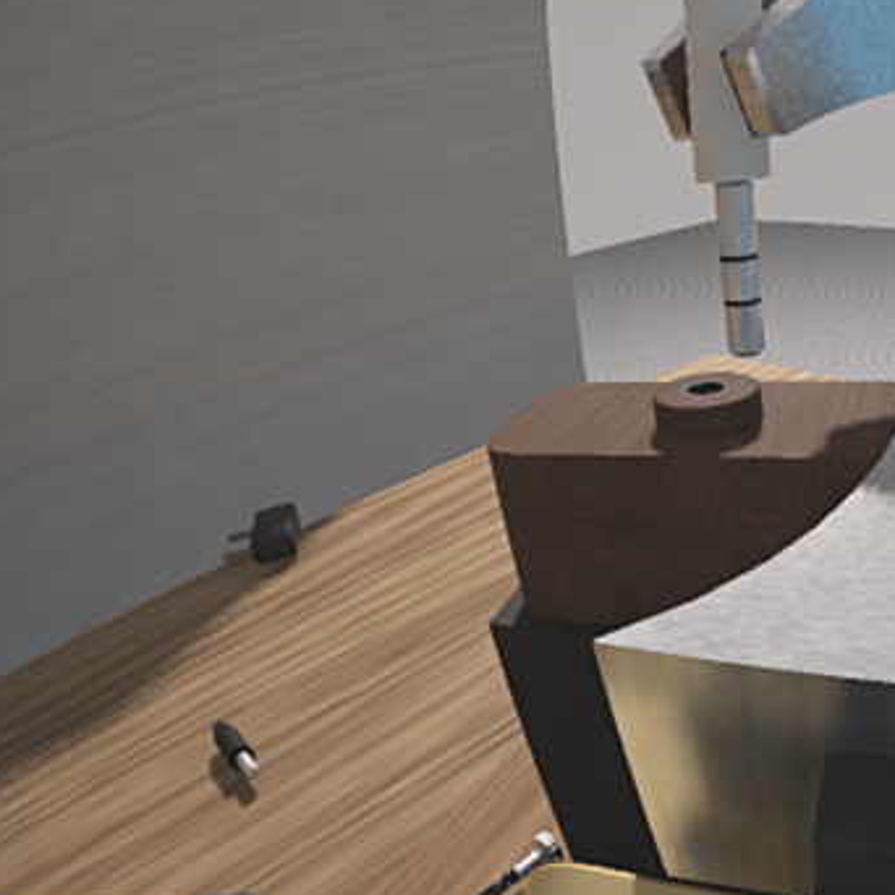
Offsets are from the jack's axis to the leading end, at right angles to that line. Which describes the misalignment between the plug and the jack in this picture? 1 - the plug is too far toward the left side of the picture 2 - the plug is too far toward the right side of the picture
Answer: 2
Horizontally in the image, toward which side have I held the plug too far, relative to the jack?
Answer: The right.
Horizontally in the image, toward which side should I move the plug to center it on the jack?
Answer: The left.
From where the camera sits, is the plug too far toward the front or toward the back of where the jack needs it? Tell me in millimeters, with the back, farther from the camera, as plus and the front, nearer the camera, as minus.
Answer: -10.6 mm
